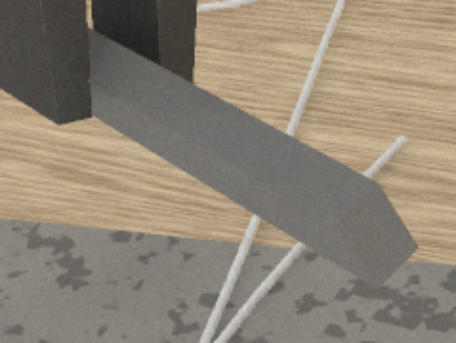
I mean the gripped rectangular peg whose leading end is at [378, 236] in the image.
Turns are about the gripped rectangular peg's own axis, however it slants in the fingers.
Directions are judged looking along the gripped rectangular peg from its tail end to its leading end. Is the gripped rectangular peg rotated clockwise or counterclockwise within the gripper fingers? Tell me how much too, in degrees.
Clockwise, 31°

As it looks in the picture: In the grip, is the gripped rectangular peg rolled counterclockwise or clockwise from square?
Counterclockwise
